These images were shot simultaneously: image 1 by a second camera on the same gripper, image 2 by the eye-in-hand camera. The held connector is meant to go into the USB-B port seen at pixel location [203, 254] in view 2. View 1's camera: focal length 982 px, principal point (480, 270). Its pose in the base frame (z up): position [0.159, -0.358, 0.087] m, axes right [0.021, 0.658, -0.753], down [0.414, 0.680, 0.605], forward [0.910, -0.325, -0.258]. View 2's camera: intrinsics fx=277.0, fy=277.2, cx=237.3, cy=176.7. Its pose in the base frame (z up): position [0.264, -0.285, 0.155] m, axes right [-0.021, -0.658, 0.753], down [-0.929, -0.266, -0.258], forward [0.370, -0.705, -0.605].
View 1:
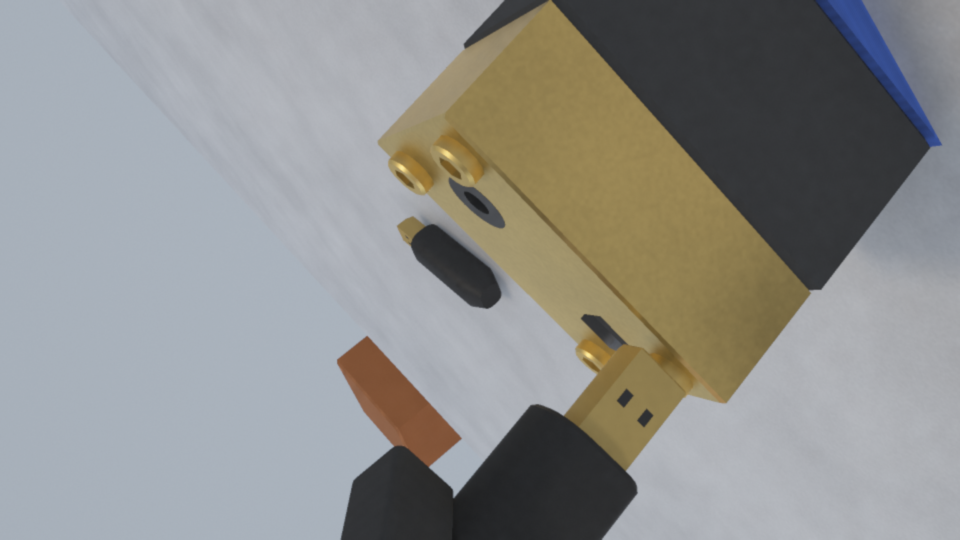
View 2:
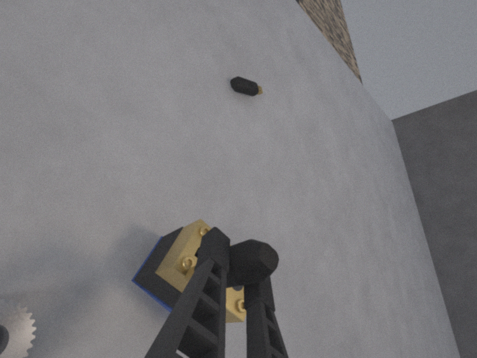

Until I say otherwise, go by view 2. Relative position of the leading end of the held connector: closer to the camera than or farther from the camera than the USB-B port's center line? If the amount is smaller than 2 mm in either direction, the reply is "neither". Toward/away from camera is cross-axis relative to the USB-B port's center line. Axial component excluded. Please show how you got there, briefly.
View 2: tip at (193, 276), USB-B port at (203, 254)
View 1: tip at (649, 366), USB-B port at (607, 335)
Let g be the gap along the axis, d the offset away from view 2's camera, and s the offset downward in view 2
s ≈ 8.8 mm
In view 2 it looks -7.3 mm out along the axis: 0.58 g + 0.81 d - 0.04 s = -7.3
In view 1 it looks -0.3 mm out along the axis: 0.97 g + 0.1 d - 0.23 s = -0.3
Solving: g = 2.9 mm, d = -10.6 mm
Final answer: closer
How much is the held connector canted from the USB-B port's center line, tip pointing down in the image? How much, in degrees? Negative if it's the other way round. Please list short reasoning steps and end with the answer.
Tip at (193, 276)
30 mm back along its center line: (234, 265)
If it were straight, that would be at (234, 265)
The difference has a component of 0.0 px down in the image
At about 2.64 px/mm, that's 0.0 / 2.64 = 0.0 mm
Its rear end leans asin(0.0 / 30) = 0° that way
Final answer: 0
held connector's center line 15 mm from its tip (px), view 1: (569, 465)
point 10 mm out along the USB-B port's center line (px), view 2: (215, 250)
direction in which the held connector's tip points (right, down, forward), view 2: [-0.64, 0.38, 0.66]
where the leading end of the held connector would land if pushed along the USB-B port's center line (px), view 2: (190, 277)
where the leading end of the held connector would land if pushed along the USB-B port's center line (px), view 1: (664, 347)
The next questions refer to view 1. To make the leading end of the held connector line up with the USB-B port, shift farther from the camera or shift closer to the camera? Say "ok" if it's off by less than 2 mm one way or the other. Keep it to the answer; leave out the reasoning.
farther
